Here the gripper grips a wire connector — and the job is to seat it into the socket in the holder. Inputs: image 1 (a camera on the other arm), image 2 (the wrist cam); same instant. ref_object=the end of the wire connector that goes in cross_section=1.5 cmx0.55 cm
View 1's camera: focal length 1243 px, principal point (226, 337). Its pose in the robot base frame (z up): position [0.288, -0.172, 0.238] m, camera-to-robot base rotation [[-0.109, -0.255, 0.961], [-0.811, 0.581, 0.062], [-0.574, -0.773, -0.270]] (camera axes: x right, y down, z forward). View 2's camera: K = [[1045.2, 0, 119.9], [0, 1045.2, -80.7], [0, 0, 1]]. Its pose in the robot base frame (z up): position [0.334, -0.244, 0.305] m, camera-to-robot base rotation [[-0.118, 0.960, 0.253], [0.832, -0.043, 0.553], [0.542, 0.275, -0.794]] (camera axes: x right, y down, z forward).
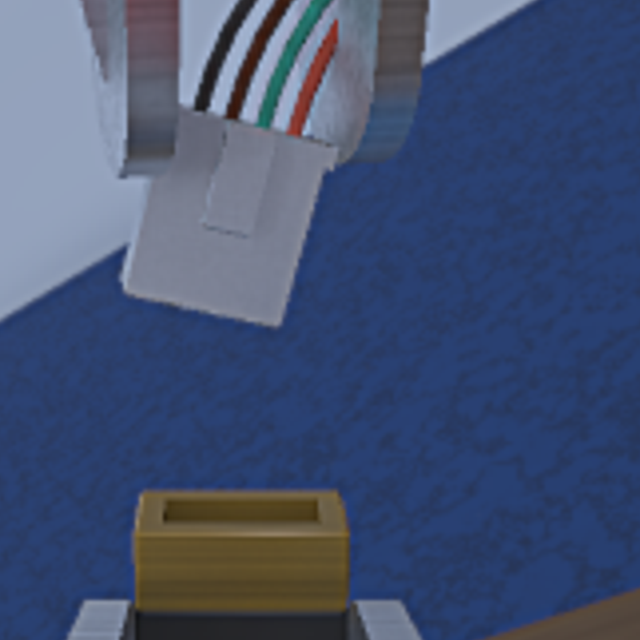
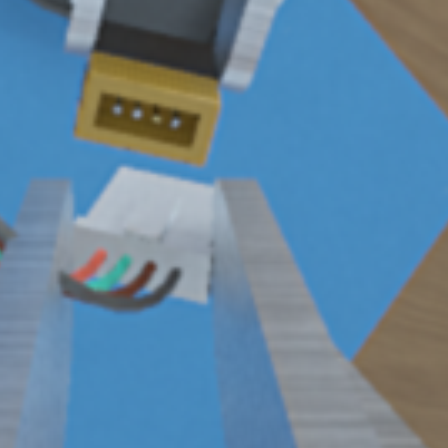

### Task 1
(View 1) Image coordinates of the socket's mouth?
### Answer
(241, 510)
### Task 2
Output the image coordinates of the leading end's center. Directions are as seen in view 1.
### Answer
(199, 304)
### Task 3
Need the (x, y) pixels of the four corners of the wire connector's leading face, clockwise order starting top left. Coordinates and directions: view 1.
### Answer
(120, 280), (269, 313), (279, 329), (123, 295)
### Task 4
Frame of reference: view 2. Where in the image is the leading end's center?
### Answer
(174, 197)
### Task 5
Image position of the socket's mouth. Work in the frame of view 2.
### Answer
(146, 120)
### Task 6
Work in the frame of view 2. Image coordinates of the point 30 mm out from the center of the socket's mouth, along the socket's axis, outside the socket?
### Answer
(143, 227)
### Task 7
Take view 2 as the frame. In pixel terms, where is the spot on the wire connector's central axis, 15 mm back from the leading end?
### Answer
(144, 252)
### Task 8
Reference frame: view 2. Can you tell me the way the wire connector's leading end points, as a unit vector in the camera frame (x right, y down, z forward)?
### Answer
[0.28, -0.19, 0.94]
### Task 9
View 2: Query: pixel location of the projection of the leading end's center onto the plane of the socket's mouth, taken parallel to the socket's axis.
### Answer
(173, 126)
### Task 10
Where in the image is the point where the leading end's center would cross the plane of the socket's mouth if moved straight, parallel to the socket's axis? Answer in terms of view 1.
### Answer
(200, 510)
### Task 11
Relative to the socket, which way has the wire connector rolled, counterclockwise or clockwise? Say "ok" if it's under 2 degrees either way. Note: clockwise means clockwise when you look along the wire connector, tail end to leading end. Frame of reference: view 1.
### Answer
counterclockwise
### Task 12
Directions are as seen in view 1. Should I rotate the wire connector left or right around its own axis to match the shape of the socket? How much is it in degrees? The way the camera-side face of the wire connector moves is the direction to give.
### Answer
left, 8 degrees
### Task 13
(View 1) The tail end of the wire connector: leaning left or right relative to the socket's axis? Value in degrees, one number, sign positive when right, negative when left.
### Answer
15
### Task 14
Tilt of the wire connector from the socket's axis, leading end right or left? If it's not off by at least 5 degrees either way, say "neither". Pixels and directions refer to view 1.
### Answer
left
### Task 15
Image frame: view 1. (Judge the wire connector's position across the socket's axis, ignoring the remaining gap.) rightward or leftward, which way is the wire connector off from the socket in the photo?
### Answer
leftward
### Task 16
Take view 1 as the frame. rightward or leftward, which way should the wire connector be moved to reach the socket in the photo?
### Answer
rightward
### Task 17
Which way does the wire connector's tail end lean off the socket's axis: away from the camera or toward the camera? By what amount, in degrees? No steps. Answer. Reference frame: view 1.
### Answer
0 degrees
